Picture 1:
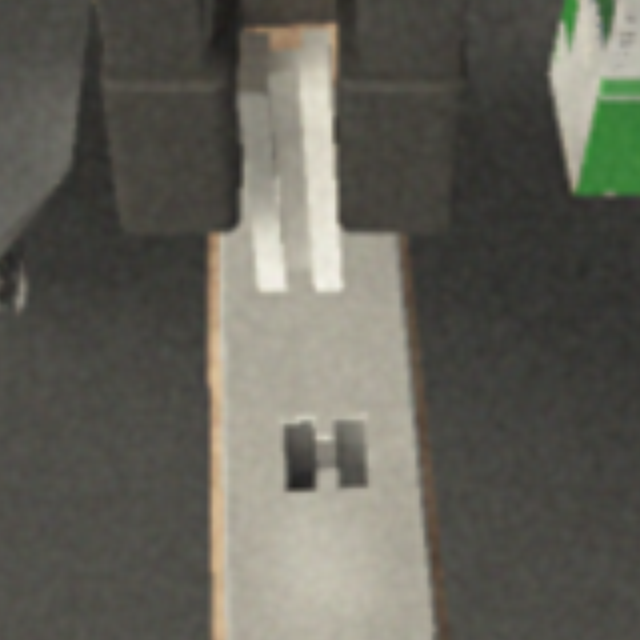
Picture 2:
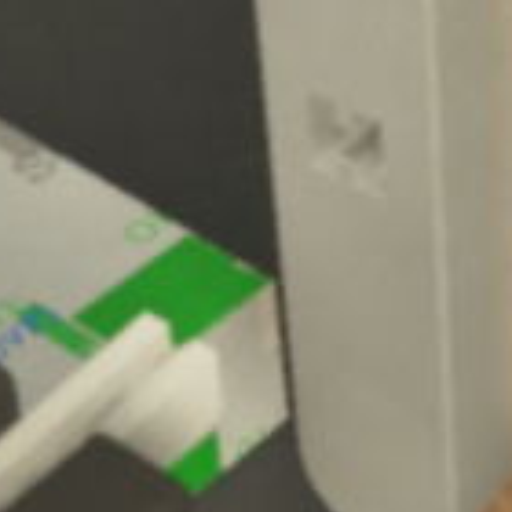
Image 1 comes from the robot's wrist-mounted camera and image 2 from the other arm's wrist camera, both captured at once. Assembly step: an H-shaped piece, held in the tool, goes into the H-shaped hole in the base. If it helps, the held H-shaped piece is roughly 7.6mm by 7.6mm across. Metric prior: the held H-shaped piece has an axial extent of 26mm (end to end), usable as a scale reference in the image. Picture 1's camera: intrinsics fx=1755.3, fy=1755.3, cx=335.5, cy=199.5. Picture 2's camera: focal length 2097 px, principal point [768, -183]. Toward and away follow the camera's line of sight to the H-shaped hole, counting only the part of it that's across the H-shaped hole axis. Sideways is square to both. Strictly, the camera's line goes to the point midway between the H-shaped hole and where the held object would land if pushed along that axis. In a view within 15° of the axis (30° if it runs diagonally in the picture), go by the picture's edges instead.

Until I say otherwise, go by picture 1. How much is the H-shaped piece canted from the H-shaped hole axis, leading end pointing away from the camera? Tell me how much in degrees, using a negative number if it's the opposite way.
-1
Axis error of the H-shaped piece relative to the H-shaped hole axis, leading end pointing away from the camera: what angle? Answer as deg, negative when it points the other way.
-1
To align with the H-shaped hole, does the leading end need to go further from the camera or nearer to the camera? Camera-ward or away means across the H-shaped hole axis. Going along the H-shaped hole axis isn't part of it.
Nearer
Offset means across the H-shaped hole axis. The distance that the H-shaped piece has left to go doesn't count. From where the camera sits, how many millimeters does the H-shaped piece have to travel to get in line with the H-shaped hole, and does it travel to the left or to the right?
1.4 mm, to the right
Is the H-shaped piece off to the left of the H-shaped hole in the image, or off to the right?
It's off to the left.
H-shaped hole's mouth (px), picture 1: [326, 453]
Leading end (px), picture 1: [300, 258]
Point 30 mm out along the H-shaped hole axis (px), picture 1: [316, 267]
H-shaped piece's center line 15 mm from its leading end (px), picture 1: [291, 149]
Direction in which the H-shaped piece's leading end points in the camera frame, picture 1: [0.04, 0.67, 0.74]
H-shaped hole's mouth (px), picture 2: [344, 144]
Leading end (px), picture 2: [183, 363]
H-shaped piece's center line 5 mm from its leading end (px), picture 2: [141, 402]
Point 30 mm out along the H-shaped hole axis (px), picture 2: [100, 348]
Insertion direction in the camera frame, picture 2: [0.50, -0.43, 0.76]
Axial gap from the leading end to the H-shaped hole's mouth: 23.0 mm
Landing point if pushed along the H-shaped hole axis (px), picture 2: [360, 208]
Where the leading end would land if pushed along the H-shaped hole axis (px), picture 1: [309, 397]
